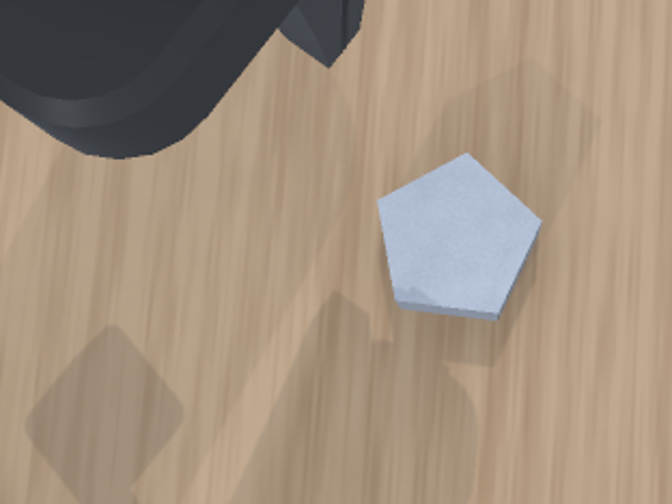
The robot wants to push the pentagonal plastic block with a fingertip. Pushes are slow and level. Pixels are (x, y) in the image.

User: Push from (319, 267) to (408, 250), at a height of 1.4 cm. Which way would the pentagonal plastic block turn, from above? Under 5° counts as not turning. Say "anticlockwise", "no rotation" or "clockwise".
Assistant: no rotation
